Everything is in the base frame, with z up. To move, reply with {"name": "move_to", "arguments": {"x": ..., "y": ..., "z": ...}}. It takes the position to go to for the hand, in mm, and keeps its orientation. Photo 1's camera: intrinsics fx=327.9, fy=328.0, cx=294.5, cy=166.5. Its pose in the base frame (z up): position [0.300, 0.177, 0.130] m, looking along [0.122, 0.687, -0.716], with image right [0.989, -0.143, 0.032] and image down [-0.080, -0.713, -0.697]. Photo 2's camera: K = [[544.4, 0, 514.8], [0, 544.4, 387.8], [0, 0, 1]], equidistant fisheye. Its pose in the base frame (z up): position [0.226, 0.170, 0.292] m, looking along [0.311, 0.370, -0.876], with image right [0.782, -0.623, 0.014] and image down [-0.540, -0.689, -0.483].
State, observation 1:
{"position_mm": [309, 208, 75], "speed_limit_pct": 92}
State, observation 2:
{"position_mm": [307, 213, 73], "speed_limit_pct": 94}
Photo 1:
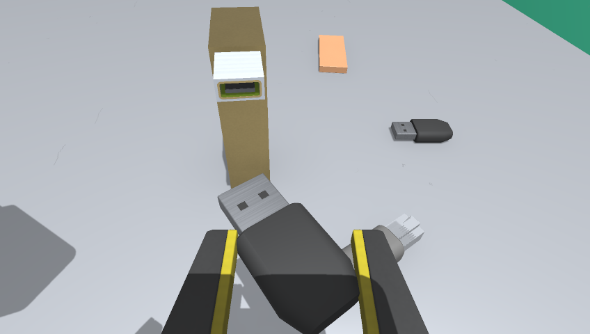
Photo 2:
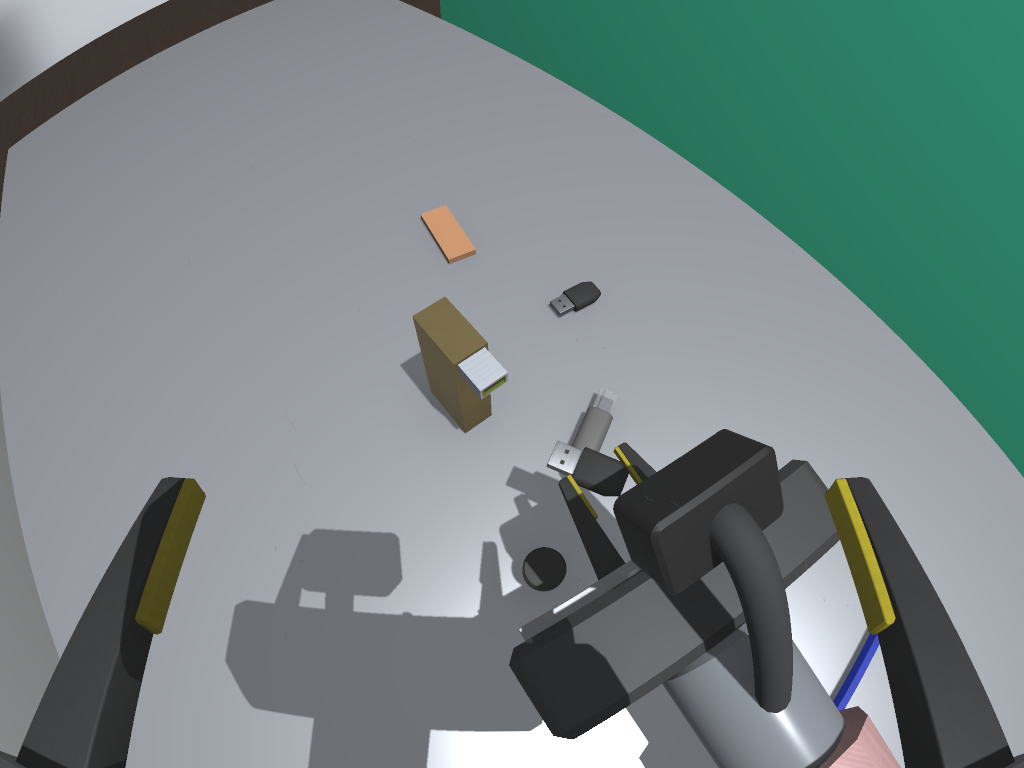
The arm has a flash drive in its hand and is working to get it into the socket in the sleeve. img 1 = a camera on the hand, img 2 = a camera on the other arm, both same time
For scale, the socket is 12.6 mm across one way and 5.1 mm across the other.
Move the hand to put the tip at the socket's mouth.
{"name": "move_to", "arguments": {"x": 308, "y": 255, "z": 73}}
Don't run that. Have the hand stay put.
{"name": "move_to", "arguments": {"x": 307, "y": 213, "z": 73}}
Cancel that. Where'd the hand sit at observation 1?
[309, 208, 75]
